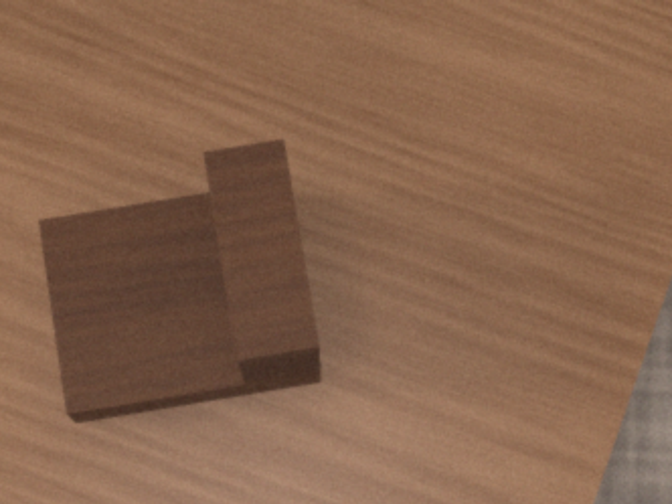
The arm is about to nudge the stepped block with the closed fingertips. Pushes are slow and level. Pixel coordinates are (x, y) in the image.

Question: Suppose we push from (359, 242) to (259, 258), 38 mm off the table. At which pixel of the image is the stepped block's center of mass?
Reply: (211, 288)

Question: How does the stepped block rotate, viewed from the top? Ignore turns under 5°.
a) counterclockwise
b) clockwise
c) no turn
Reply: c
